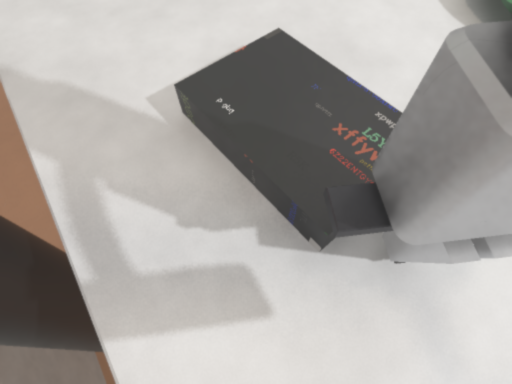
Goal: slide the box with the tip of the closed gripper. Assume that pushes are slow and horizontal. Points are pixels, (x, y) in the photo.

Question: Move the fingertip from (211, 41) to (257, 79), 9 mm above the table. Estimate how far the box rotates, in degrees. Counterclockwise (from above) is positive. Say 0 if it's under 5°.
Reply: 0
